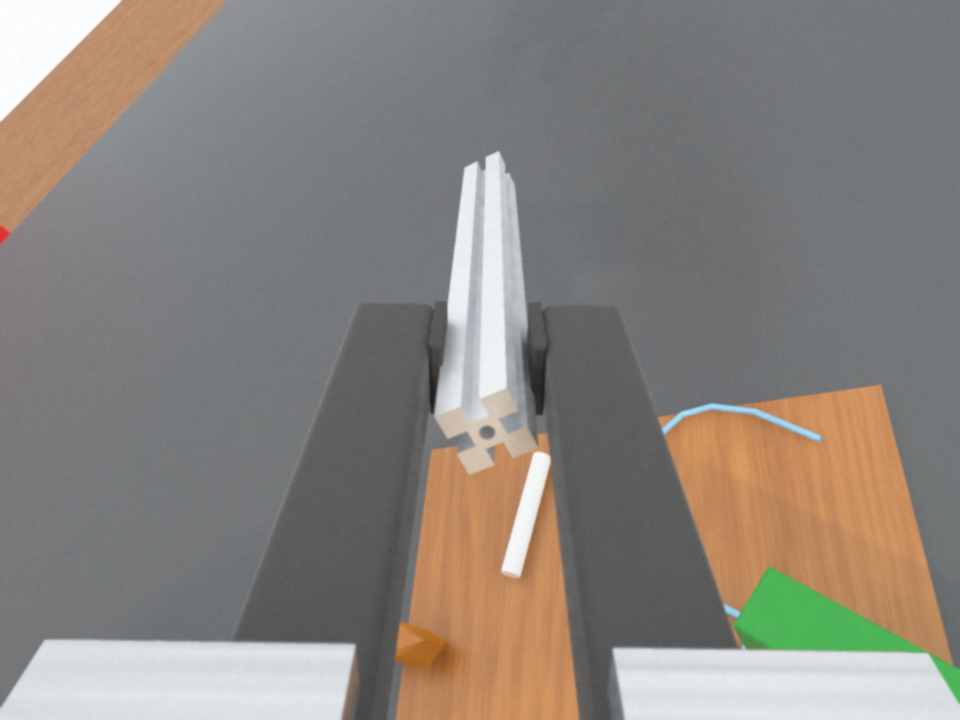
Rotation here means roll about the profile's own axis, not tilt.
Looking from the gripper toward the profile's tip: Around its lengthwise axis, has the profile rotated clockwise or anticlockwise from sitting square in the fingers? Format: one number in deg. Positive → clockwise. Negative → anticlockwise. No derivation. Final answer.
-26

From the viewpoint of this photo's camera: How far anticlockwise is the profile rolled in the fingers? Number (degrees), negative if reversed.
26

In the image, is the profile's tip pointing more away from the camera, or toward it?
away

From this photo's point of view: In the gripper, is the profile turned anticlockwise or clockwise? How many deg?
26° anticlockwise
